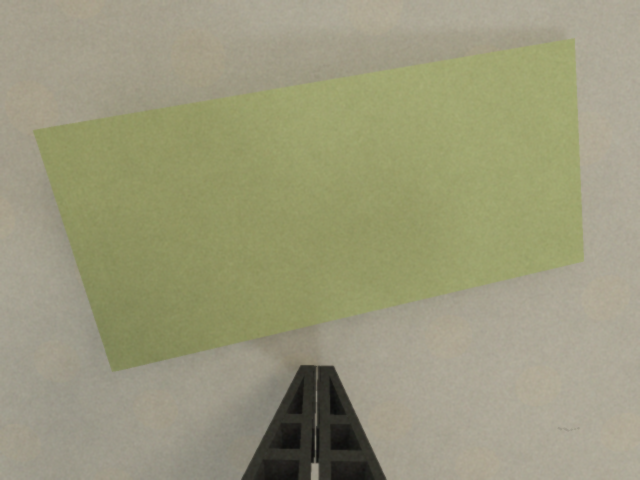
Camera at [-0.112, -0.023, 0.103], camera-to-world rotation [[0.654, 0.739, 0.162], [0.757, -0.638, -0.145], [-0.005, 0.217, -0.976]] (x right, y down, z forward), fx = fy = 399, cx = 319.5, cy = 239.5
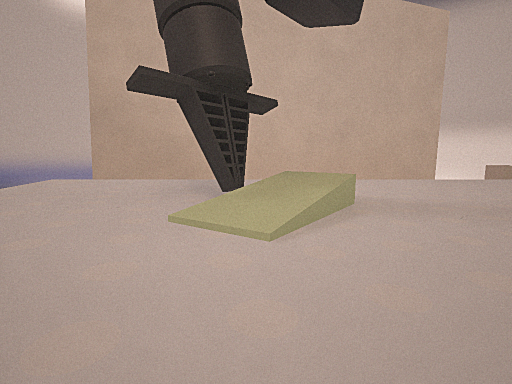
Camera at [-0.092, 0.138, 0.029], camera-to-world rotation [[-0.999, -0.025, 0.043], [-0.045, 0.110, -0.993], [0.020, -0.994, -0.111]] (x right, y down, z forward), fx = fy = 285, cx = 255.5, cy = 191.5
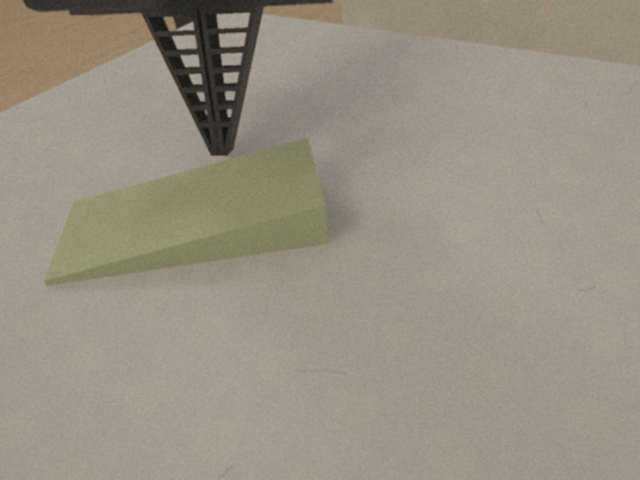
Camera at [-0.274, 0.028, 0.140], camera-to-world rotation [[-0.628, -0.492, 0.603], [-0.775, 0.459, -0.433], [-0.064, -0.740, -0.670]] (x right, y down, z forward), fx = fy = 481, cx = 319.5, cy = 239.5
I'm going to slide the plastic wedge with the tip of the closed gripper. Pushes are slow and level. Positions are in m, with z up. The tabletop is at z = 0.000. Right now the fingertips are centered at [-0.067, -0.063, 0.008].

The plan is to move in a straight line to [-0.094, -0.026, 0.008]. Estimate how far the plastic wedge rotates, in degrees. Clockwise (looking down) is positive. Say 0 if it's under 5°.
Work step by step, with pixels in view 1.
The push goes from [316, 383] to [358, 215].
In view 1, it goes mostly up.
The center of mass is at [283, 212].
The push's line passes right of the center of mass.
Pushing up, right of the center of mass, turns it counterclockwise.
Answer: -28
